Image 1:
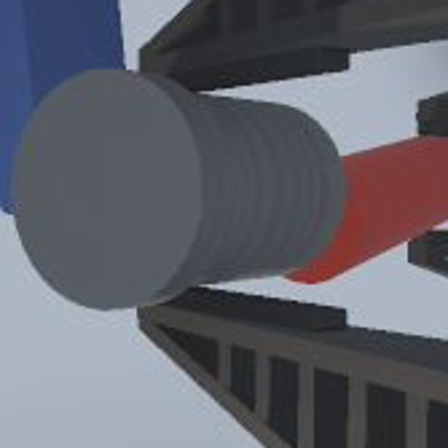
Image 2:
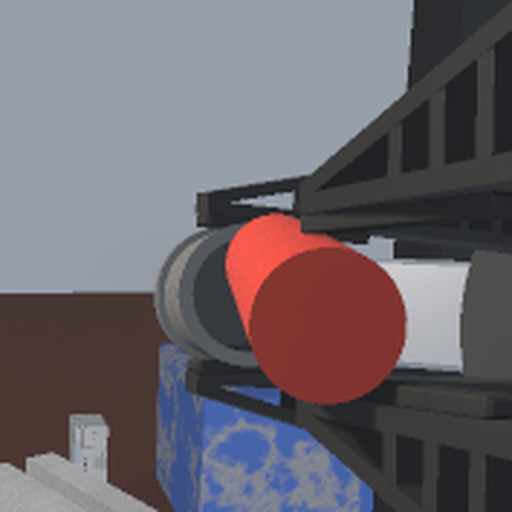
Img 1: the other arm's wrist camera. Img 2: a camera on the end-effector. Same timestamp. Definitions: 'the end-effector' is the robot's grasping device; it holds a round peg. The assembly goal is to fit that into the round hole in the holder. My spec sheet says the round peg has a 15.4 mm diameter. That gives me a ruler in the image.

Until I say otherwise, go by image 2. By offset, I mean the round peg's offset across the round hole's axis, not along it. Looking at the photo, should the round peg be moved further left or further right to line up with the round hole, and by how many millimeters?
Further left, 3.3 mm
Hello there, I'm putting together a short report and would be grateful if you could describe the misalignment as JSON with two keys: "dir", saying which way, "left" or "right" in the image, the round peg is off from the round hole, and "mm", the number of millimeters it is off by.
{"dir": "right", "mm": 3.3}
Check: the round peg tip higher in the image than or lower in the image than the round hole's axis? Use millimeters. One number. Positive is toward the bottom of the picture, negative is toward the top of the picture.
-4.6
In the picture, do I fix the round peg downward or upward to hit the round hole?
Fix it downward in the picture.
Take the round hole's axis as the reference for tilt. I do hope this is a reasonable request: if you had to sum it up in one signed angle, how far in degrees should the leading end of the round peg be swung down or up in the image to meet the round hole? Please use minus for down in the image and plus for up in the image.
-7°
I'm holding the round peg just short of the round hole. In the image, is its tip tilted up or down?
Up
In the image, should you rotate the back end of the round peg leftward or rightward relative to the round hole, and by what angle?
Rightward, 5°
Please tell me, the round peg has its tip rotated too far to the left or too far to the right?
Too far to the right.
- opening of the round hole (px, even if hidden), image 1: (265, 190)
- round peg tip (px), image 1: (304, 226)
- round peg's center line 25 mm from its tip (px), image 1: (370, 201)
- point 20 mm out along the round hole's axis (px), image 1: (335, 190)
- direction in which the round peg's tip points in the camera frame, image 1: [-0.56, 0.15, -0.82]
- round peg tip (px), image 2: (276, 264)
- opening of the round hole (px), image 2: (250, 295)
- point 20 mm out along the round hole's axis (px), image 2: (270, 294)
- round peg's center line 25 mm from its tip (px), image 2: (290, 281)
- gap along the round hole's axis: 5.1 mm
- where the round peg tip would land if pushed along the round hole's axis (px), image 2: (271, 265)
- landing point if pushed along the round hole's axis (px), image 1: (285, 227)
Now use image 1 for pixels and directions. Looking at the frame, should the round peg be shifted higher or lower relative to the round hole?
Higher
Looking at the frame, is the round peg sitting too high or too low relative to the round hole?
Too low
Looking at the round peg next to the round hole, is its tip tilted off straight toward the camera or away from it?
Its tip is tilted off toward the camera.
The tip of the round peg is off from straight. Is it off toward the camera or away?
toward
